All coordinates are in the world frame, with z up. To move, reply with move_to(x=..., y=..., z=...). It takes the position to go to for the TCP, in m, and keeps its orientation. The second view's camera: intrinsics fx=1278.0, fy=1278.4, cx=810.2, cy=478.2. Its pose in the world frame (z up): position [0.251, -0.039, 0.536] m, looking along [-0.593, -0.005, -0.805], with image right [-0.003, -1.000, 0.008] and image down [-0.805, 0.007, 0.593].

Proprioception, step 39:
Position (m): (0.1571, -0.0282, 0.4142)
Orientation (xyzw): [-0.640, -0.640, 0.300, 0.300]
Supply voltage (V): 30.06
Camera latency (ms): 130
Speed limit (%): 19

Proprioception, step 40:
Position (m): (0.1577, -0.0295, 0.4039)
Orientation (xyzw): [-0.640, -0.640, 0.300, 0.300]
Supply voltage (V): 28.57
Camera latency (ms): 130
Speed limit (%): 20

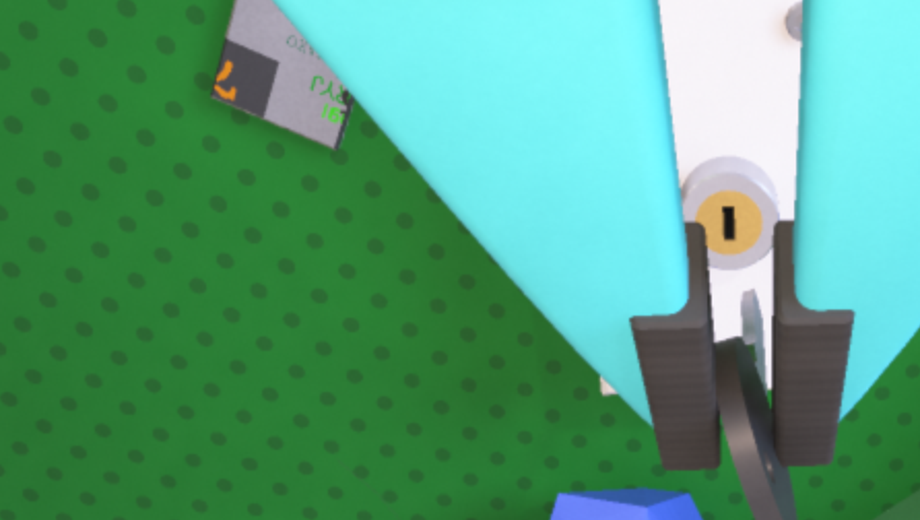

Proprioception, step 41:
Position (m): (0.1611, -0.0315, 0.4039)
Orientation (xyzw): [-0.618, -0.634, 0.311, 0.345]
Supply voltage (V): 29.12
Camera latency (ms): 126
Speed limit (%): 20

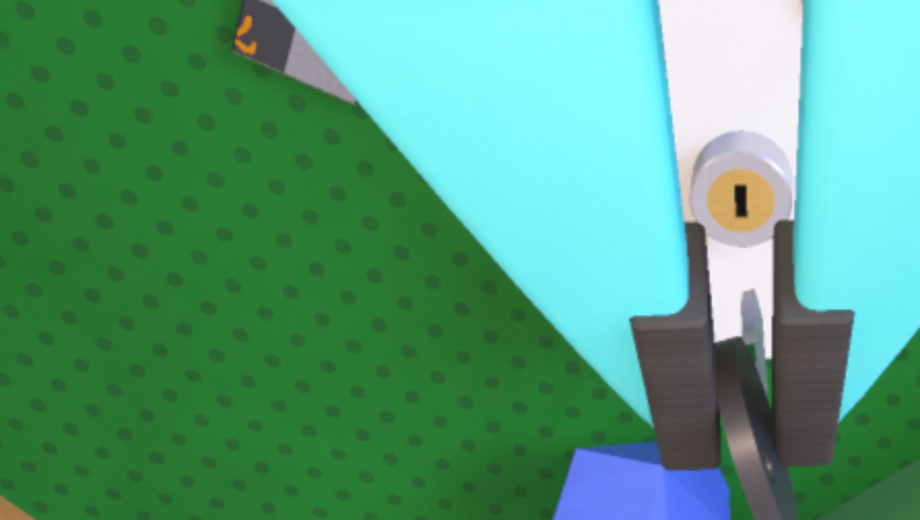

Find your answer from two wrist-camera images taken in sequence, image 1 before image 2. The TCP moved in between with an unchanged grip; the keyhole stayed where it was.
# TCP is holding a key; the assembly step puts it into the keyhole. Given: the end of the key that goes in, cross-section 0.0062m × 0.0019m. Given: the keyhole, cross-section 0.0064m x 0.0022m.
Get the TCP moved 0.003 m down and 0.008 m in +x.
move_to(x=0.1691, y=-0.0315, z=0.4009)
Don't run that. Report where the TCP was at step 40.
(0.1577, -0.0295, 0.4039)
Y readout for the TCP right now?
-0.0315
